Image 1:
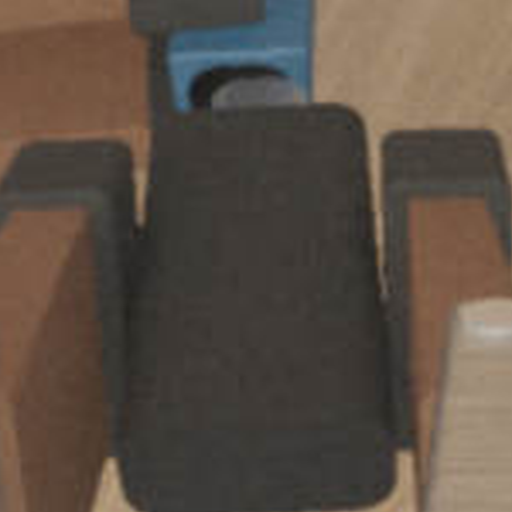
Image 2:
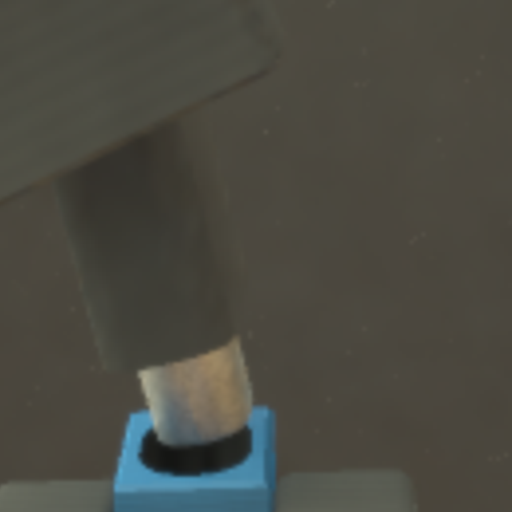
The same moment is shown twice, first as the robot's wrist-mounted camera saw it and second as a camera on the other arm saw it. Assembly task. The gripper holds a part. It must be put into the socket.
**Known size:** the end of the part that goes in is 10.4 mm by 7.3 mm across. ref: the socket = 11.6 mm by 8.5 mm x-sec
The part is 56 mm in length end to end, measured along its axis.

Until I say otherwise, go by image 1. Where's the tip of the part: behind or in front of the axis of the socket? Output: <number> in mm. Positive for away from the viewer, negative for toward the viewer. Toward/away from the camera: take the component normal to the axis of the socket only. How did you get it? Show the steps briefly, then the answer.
Image 1: tip at (260, 106), socket at (241, 94)
Image 2: tip at (207, 421), socket at (196, 444)
Let g be the gap along the axis, d the offset away from image 1's camera, and s the offset to the right in image 1
s ≈ 2.0 mm
In image 1 it looks 1.1 mm out along the axis: 0.67 g + 0.75 d - 0.01 s = 1.1
In image 2 it looks 1.7 mm out along the axis: 0.92 g - 0.09 d + 0.39 s = 1.7
Solving: g = 1.1 mm, d = 0.6 mm
=> 0.6
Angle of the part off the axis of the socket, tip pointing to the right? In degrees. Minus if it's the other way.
-1
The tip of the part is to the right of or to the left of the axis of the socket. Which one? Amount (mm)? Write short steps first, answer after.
Tip at (260, 106), socket at (241, 94)
Gap along the axis ≈ 1.1 mm
Pushed straight in, it lands at (260, 99)
Its miss has a component of 19.3 px to the right
Scale that way ≈ 9.45 px/mm
Offset = 19.3 / 9.45 = 2.0 mm
=> right, 2.0 mm
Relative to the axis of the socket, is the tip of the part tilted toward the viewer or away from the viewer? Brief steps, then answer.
If it were straight, the part would be seen about 42° from end-on
It's seen about 30° from end-on
Its back end leans 42 - 30 = 12° toward the viewer, so its tip points away from the viewer
=> away
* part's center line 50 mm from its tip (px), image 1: (257, 421)
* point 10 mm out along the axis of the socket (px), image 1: (236, 160)
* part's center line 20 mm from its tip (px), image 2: (139, 171)
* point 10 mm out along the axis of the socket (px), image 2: (188, 320)
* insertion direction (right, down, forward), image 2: [0.02, 0.88, 0.47]
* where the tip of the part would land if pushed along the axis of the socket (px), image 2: (207, 434)
